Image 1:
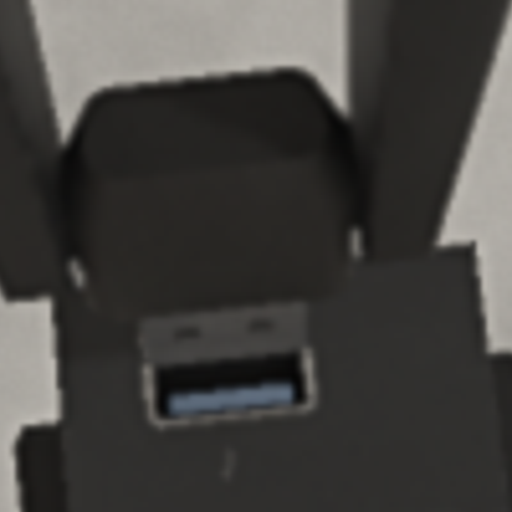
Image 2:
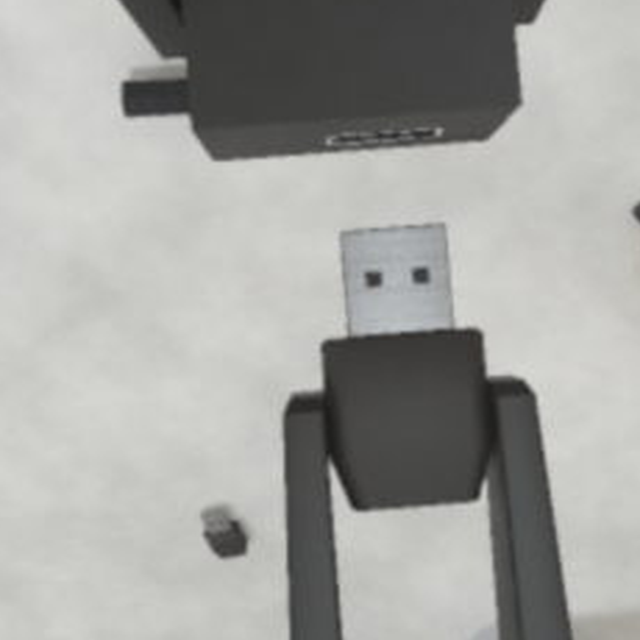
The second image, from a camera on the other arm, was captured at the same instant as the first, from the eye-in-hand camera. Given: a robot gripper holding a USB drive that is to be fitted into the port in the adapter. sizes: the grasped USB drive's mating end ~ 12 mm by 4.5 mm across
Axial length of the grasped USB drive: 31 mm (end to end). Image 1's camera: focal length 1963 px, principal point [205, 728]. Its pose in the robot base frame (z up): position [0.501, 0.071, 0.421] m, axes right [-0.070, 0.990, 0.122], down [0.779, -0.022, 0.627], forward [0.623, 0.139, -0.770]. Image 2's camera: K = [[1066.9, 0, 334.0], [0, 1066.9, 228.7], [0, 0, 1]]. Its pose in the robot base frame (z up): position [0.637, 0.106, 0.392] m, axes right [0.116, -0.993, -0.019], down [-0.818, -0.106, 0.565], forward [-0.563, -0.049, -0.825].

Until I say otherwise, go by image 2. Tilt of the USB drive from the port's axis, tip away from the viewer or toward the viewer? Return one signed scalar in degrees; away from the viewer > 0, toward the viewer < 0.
0.0
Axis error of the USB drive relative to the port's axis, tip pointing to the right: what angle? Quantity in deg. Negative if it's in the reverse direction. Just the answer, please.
0.0
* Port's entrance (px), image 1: [229, 384]
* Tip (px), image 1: [224, 331]
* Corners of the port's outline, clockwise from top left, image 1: [150, 365], [303, 348], [309, 404], [155, 421]
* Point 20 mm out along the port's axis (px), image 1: [218, 278]
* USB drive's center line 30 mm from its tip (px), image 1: [203, 130]
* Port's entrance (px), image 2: [384, 136]
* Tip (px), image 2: [391, 228]
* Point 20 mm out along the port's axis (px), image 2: [398, 309]
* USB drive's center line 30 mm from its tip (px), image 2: [414, 493]
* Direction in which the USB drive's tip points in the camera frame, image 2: [-0.08, -0.99, 0.08]
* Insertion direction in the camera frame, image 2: [-0.08, -0.99, 0.08]
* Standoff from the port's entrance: 11 mm
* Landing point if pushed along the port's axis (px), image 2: [384, 136]
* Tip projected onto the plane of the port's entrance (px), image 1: [229, 384]
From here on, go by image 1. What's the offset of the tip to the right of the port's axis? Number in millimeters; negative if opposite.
0
